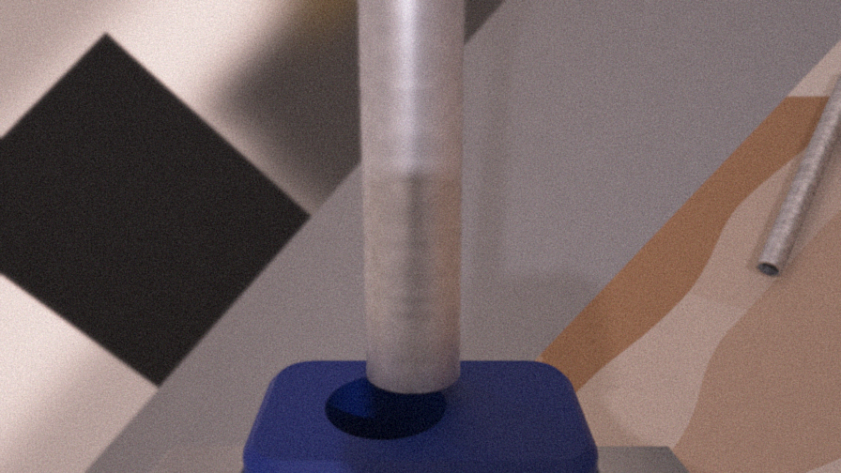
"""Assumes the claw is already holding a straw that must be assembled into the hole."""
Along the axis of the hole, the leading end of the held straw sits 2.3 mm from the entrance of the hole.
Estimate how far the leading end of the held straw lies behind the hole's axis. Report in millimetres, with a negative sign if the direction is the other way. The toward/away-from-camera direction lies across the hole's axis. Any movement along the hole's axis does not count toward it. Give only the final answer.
2.8
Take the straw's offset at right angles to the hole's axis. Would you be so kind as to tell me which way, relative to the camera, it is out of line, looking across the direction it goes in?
Away from the camera
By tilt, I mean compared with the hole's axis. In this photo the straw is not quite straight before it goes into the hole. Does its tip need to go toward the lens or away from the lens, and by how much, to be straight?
Away from the lens, 4°
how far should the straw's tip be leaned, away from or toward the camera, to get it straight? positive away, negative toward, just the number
+4°
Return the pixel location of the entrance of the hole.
(385, 404)
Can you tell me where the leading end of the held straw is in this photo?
(413, 371)
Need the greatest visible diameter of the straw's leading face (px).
93 px
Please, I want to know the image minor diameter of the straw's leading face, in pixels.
40 px
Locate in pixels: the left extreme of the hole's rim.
(324, 405)
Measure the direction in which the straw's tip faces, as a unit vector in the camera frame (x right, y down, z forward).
[0.00, 0.97, 0.25]
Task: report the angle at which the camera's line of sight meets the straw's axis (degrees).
65°
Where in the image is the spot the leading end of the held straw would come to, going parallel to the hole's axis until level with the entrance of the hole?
(413, 390)
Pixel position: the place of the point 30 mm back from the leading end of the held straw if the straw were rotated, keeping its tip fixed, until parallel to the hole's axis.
(412, 87)
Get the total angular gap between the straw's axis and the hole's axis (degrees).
4°
